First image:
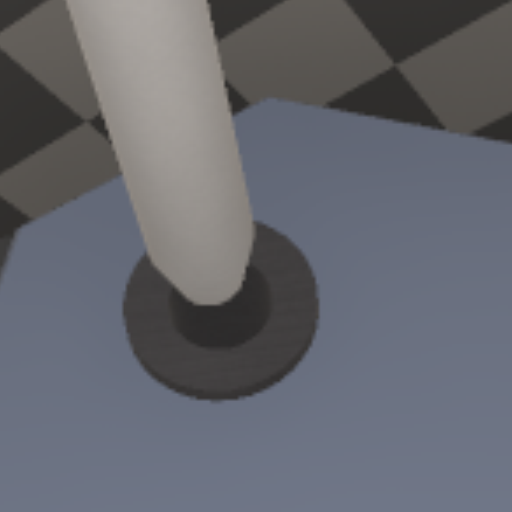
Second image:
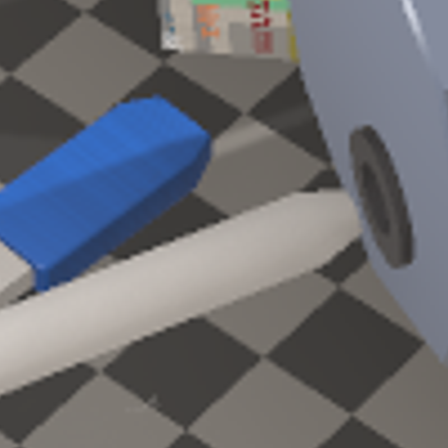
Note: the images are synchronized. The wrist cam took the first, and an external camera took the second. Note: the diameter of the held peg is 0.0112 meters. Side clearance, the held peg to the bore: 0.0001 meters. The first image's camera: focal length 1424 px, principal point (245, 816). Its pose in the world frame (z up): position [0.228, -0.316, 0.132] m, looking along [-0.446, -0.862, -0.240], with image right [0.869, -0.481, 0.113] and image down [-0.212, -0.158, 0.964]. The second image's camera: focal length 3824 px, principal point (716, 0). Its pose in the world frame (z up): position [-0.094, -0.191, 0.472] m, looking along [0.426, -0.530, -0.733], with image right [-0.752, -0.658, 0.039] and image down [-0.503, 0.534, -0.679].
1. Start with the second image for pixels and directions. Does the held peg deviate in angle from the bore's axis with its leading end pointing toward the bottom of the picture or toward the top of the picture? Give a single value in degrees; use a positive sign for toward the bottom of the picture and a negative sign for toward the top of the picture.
-4
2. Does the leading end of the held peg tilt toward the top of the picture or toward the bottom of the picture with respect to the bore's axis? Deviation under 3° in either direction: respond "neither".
up
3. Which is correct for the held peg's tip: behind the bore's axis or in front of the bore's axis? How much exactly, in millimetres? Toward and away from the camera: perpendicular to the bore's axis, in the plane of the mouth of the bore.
behind, 0.1 mm
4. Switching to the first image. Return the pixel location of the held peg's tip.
(211, 277)
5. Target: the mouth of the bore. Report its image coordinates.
(220, 302)
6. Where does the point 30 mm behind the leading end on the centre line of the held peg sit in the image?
(153, 61)
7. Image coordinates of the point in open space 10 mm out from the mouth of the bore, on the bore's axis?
(211, 245)
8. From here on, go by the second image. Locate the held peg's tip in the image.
(351, 211)
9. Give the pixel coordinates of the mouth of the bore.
(375, 199)
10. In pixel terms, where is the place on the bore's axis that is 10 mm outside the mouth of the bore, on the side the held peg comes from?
(310, 218)
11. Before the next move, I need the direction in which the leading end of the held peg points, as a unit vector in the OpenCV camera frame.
[0.88, -0.35, 0.31]
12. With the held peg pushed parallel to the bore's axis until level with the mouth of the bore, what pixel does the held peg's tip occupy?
(376, 204)
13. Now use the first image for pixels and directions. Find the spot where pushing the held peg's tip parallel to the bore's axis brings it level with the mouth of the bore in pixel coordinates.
(214, 298)
